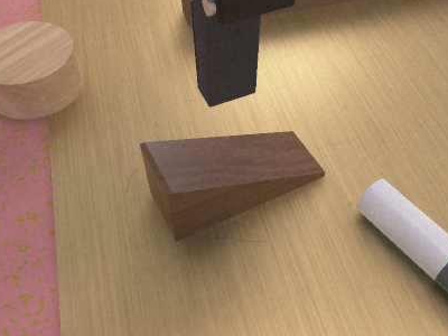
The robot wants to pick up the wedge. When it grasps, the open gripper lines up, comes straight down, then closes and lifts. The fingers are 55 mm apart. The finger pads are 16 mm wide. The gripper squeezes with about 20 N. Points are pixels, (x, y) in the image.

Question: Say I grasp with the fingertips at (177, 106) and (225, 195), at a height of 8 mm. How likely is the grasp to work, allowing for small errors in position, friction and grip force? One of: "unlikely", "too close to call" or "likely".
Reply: unlikely
